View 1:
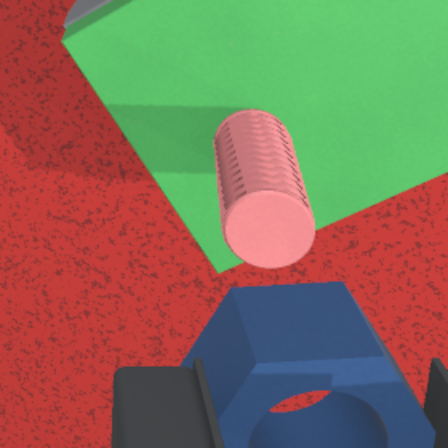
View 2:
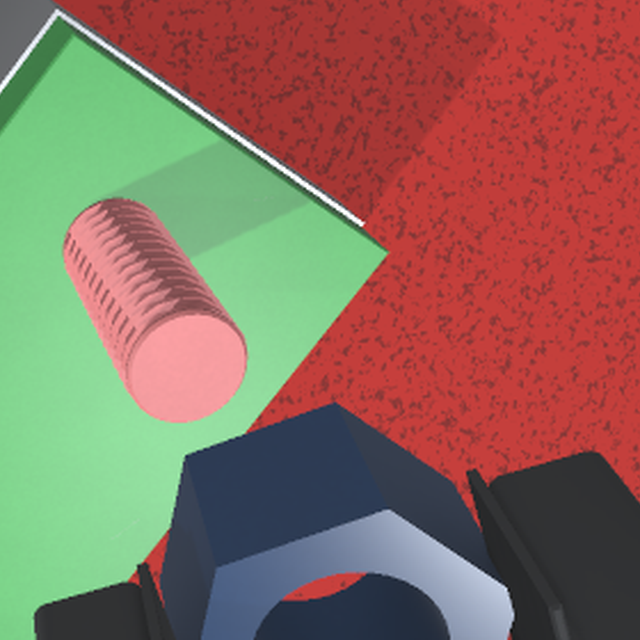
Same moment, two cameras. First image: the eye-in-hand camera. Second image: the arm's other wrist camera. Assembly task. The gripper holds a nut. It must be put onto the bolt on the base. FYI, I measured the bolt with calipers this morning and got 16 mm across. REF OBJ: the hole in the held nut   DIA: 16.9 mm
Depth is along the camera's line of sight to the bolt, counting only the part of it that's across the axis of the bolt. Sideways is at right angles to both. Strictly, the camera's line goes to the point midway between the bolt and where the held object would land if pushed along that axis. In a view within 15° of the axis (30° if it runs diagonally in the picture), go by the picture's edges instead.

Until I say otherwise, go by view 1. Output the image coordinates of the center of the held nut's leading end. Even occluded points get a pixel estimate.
(284, 362)
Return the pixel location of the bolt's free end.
(268, 231)
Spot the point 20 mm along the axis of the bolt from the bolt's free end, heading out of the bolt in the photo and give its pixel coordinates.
(284, 310)
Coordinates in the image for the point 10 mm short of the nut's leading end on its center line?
(308, 422)
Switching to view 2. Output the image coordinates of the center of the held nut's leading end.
(302, 530)
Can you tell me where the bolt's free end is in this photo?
(188, 368)
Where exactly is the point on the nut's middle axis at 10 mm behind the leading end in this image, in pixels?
(336, 617)
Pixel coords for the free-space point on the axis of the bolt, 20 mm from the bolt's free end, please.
(256, 478)
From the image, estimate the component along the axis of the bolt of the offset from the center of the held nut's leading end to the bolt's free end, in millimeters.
29.2 mm
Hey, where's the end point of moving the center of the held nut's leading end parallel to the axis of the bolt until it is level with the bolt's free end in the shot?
(194, 358)
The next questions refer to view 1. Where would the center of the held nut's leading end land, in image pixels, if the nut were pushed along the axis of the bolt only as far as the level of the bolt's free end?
(262, 236)
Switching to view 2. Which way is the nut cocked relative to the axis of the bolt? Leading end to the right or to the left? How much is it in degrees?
right, 9.1°
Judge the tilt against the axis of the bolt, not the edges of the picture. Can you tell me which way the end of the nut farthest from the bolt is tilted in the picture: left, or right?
Left
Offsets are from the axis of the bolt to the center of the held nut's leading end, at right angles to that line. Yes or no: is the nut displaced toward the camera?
Yes
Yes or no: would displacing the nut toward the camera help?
No
